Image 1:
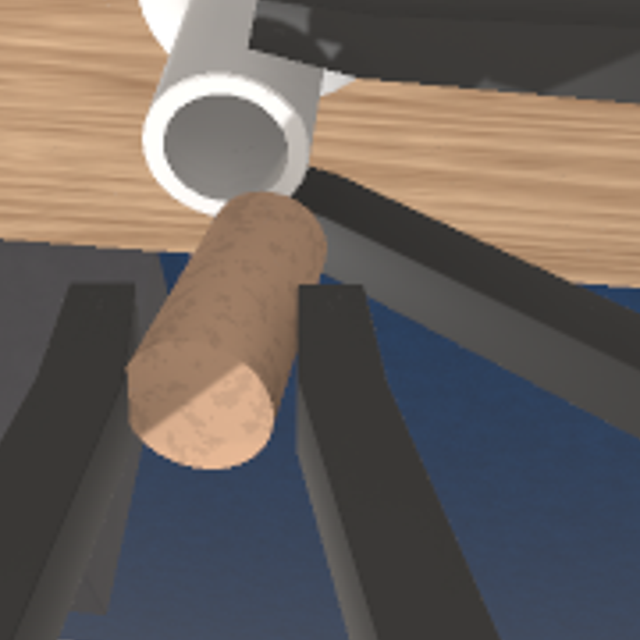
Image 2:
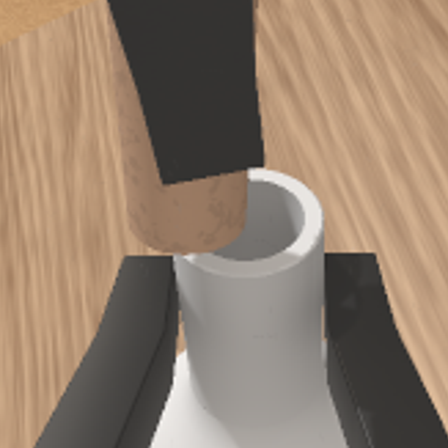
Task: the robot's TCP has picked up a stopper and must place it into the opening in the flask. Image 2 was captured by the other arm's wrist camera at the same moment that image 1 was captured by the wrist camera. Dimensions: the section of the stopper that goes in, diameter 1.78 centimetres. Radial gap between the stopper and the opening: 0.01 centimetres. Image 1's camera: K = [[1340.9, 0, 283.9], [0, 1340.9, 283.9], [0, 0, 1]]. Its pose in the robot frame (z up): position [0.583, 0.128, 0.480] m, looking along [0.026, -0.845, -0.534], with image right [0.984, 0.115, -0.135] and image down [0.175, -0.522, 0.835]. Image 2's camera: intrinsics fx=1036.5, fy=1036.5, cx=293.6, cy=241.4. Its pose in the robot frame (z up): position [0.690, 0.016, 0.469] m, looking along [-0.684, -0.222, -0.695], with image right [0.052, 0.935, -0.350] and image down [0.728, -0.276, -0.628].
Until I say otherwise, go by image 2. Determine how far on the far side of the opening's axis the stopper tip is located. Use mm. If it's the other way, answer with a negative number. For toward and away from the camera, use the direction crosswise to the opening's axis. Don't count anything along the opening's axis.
-8.1

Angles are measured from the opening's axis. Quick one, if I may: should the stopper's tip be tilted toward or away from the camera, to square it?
Away

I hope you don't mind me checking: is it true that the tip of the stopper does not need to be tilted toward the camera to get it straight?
Yes

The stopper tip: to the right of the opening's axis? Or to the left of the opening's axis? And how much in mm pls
left, 8.9 mm

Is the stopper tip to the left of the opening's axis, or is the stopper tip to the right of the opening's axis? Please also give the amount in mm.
left, 8.9 mm
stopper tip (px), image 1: [268, 243]
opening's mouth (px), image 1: [225, 149]
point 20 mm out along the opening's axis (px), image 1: [204, 228]
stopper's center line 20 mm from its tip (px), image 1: [234, 320]
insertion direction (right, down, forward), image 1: [0.10, -0.60, 0.79]
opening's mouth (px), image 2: [247, 218]
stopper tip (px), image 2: [187, 217]
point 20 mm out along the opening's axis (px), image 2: [240, 118]
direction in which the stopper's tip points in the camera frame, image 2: [-0.05, 0.78, 0.62]
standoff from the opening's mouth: 9.1 mm
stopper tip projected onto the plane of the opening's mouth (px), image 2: [192, 261]
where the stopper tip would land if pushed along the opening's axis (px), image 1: [275, 207]
